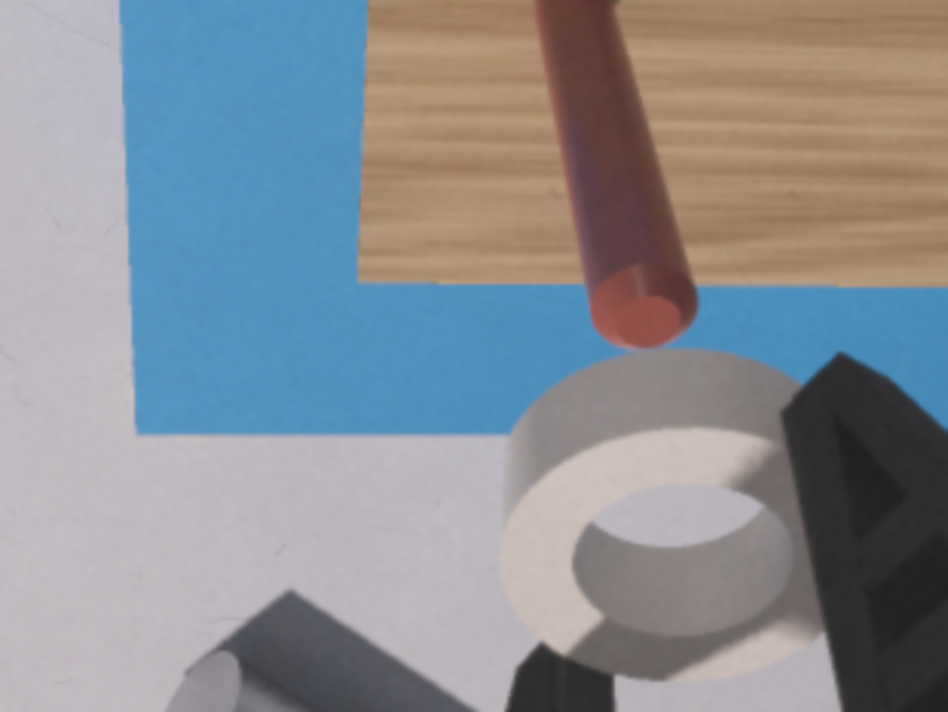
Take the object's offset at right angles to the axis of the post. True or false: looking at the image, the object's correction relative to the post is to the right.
True
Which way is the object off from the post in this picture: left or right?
left
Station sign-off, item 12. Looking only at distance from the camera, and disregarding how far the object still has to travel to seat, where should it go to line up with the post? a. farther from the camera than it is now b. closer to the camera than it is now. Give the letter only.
a
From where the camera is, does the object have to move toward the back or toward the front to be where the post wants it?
back
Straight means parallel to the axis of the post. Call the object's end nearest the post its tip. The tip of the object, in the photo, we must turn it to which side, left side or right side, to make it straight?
left
